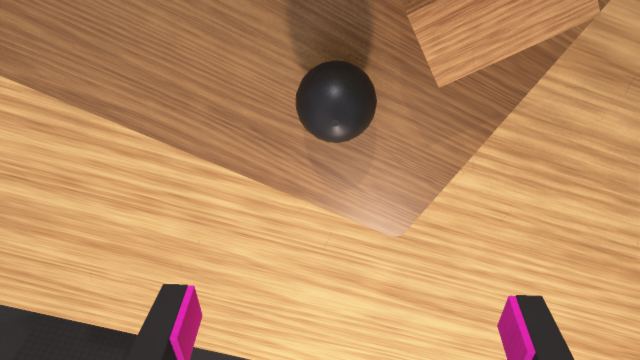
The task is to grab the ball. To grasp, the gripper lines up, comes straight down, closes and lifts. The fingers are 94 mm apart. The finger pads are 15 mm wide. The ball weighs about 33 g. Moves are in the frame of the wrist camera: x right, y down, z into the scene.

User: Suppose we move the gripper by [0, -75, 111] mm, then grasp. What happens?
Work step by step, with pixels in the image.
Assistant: Open fingertips: [251, 114] and [420, 116]
Their height above the table: 39 mm
Way in: clear.
The fingers overlap it by 8 mm from their tips.
They meet a corner or a slope.
That's too steep for friction to hold.
Answer: It slips out of the fingers as they lift.
